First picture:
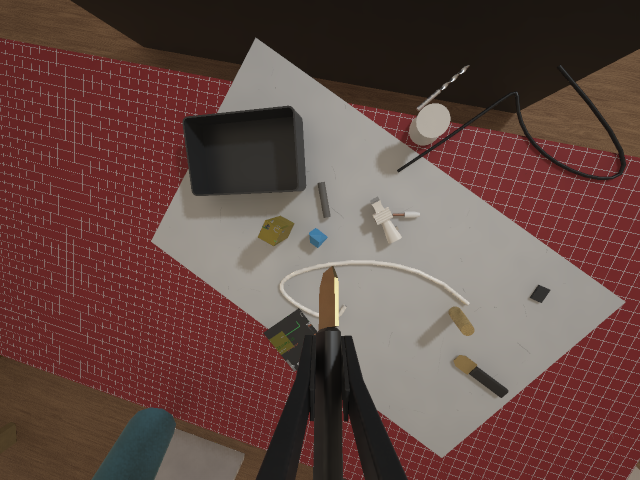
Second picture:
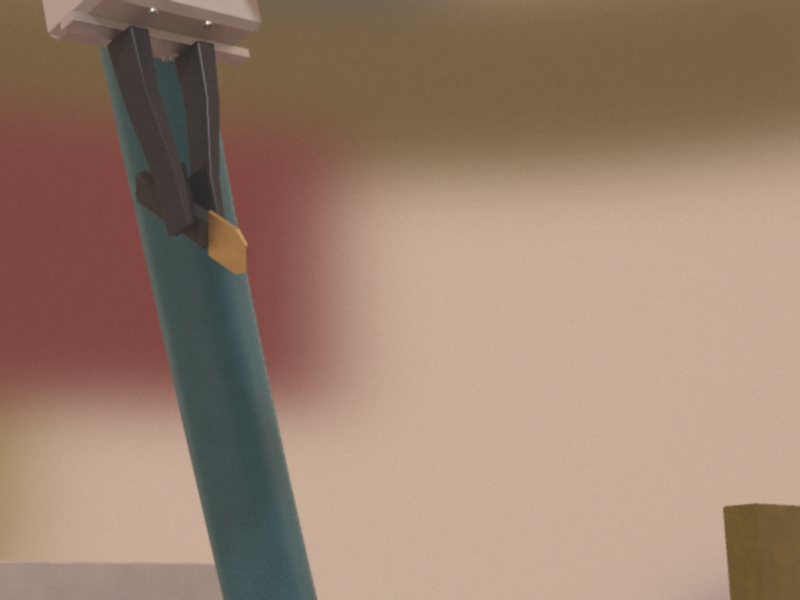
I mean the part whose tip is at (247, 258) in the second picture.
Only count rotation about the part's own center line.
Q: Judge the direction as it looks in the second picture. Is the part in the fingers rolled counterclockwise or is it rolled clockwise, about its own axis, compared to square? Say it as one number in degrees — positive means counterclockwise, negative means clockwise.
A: 19
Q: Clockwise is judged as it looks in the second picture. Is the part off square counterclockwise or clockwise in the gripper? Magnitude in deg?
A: counterclockwise, 19 degrees
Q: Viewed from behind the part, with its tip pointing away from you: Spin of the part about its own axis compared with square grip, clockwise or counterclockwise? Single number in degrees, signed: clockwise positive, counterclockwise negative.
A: 19
